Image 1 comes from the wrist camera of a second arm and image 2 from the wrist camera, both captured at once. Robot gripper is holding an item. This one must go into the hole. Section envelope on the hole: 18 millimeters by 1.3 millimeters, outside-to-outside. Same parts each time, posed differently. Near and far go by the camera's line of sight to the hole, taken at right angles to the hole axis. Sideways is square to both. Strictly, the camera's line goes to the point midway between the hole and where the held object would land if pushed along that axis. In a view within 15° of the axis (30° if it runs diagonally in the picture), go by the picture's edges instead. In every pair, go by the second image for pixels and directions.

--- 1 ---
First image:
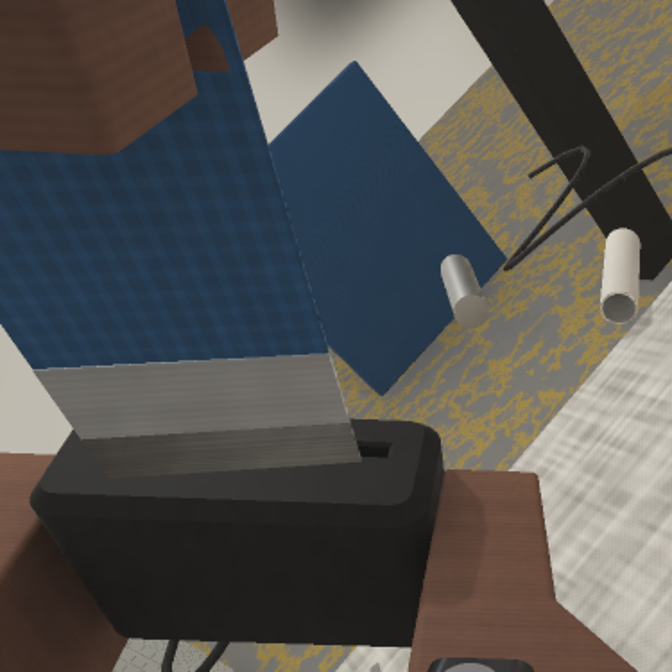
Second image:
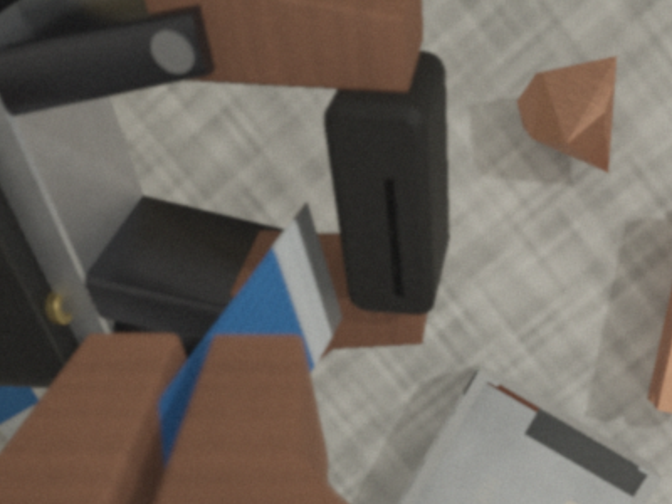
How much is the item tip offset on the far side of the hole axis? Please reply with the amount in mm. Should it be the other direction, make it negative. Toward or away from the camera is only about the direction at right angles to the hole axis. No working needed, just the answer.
3
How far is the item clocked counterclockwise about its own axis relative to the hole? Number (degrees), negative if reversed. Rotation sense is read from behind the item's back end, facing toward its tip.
7.3
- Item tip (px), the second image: (324, 263)

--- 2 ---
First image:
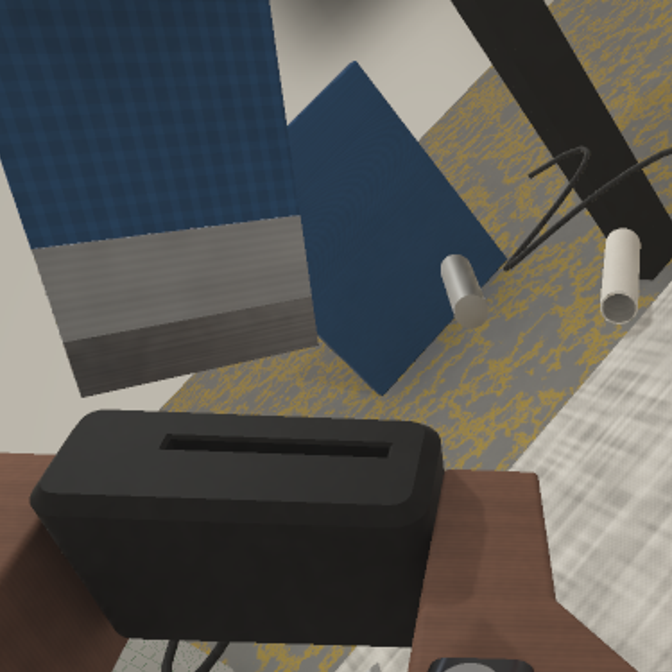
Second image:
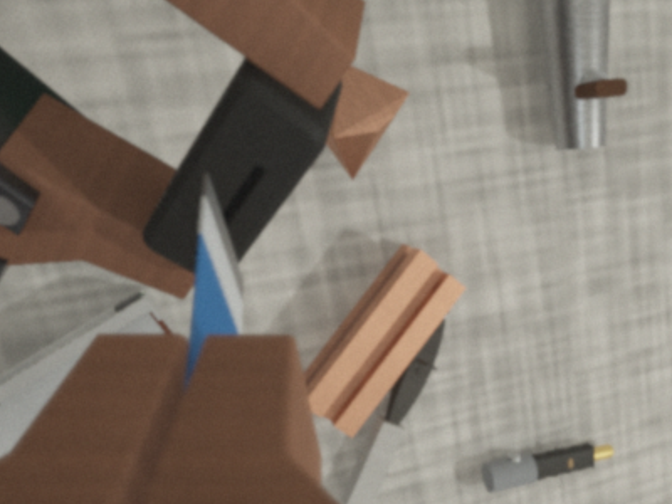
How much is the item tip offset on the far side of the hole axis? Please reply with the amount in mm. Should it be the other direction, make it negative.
-3
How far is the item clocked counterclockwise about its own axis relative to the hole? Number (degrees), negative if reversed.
39.5
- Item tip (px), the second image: (225, 231)
